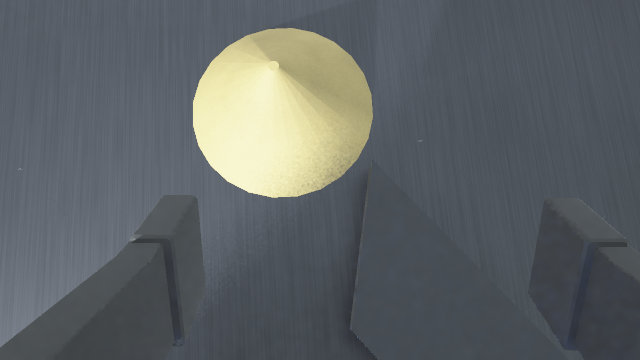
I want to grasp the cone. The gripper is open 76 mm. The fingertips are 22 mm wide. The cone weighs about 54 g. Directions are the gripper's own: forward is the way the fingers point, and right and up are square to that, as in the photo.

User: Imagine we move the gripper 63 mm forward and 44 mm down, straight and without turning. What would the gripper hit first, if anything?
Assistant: The trapezoidal plastic block

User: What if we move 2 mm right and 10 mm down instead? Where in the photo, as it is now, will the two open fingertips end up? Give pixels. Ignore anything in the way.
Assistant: [212, 283] and [534, 285]

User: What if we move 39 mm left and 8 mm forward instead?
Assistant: [49, 229] and [360, 231]
